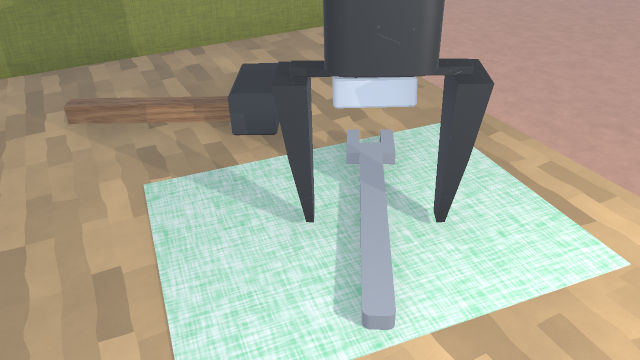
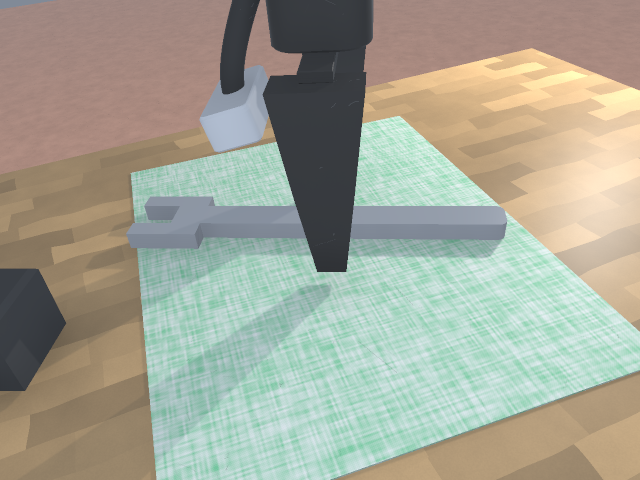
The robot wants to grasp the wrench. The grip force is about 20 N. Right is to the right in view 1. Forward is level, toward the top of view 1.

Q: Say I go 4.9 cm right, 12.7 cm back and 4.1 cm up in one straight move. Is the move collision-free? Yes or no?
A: Yes
